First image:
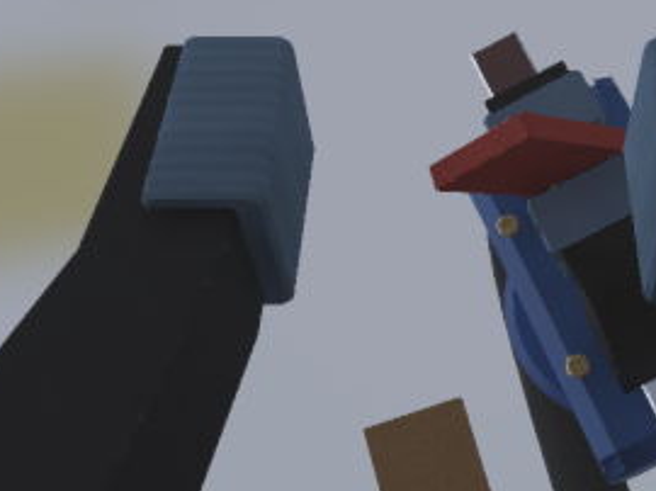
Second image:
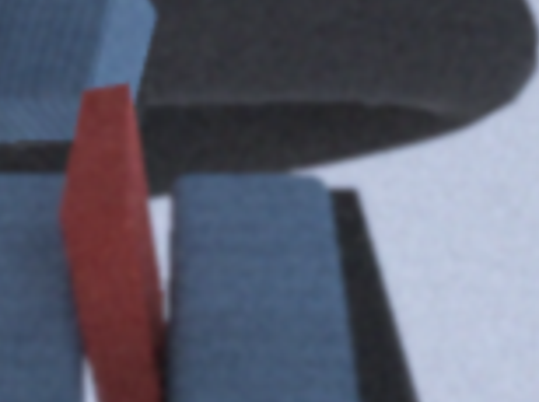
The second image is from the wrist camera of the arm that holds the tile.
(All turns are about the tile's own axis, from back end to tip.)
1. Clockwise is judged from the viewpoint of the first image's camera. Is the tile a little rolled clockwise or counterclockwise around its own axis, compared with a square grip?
Clockwise
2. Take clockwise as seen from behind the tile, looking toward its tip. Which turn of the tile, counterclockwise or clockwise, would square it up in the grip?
Clockwise
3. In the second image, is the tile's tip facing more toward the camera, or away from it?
Away
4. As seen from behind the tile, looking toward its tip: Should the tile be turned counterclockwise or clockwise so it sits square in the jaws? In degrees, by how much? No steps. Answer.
10° clockwise
